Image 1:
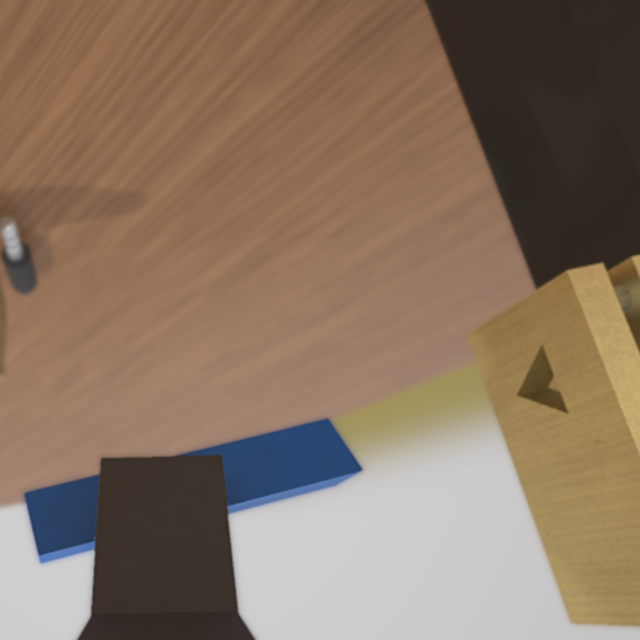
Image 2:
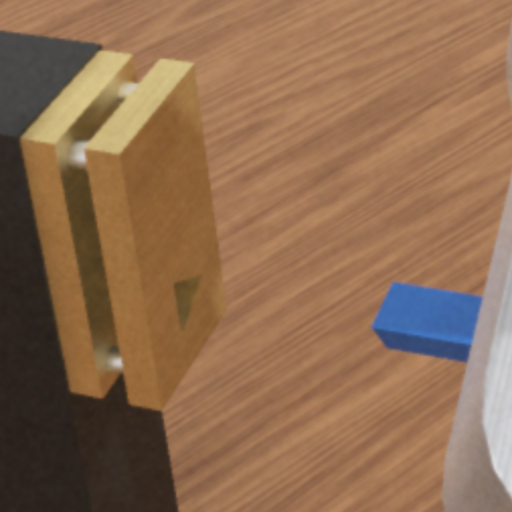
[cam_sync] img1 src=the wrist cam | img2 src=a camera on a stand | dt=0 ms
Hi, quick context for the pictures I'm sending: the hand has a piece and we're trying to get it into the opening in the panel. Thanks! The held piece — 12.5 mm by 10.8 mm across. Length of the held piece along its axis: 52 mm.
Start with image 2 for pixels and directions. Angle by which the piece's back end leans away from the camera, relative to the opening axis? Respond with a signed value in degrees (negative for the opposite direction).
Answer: 0.2
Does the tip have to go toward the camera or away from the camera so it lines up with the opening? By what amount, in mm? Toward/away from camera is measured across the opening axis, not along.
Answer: Away, 2.9 mm
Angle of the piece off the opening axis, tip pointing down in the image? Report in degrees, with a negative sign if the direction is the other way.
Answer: 0.5
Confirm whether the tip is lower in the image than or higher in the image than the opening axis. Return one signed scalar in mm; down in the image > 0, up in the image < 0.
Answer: -2.8
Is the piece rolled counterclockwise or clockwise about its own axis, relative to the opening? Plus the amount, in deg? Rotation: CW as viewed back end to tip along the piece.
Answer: Counterclockwise, 33.2°
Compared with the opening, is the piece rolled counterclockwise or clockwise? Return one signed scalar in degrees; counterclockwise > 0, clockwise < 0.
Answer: 33.2
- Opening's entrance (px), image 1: (541, 384)
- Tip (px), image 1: (343, 457)
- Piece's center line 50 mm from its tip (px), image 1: (46, 534)
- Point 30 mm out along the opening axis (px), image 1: (389, 421)
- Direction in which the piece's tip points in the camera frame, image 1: [0.96, -0.22, 0.19]
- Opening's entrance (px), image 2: (185, 298)
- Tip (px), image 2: (382, 318)
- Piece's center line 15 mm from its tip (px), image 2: (462, 332)
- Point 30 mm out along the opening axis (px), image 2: (333, 325)
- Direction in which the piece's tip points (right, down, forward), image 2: [-0.94, -0.12, 0.31]
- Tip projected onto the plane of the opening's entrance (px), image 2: (182, 282)
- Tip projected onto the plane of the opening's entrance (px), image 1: (550, 405)
